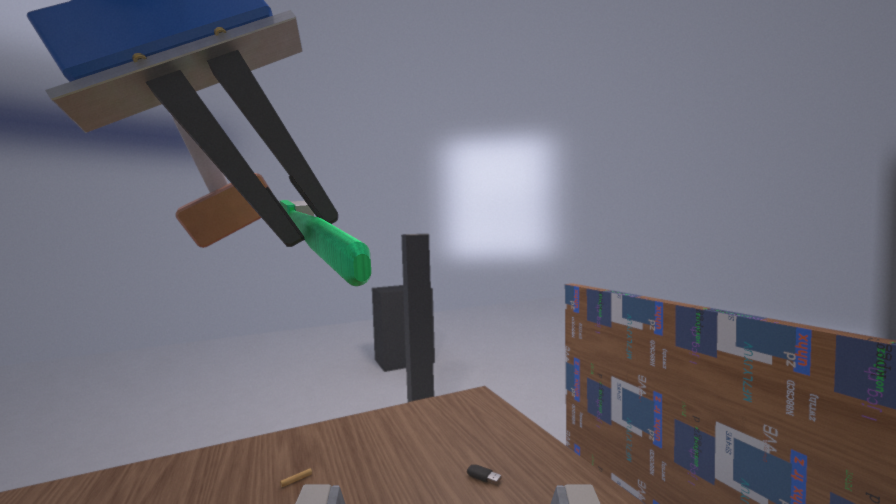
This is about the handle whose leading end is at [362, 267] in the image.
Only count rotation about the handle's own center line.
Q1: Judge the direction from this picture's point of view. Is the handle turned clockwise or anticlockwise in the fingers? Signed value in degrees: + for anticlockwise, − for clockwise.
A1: -24.2
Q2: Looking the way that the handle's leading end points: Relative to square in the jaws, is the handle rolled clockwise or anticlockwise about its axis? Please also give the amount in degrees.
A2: 24.2° anticlockwise
